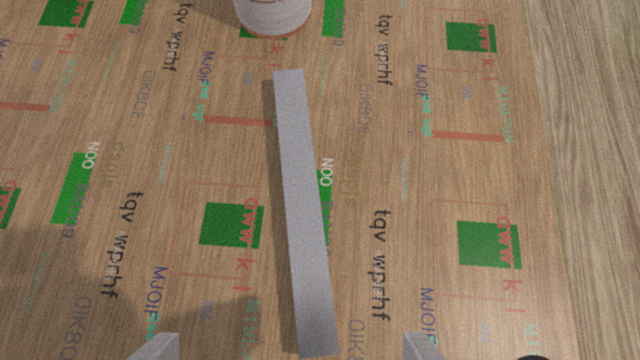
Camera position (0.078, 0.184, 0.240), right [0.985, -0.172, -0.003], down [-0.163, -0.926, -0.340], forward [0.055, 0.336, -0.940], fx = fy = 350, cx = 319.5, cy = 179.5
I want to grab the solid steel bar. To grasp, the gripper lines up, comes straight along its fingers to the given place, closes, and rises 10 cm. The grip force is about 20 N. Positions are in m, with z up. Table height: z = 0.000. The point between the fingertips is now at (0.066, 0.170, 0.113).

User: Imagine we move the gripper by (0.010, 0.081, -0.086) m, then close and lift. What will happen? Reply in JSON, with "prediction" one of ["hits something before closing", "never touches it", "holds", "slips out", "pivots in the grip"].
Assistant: {"prediction": "never touches it"}

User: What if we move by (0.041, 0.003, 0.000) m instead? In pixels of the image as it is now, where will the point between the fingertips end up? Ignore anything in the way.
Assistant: (410, 325)

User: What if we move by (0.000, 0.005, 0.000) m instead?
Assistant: (288, 339)

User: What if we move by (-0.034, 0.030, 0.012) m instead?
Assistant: (169, 279)

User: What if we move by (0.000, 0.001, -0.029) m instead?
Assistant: (296, 345)

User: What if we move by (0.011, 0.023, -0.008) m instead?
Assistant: (312, 280)
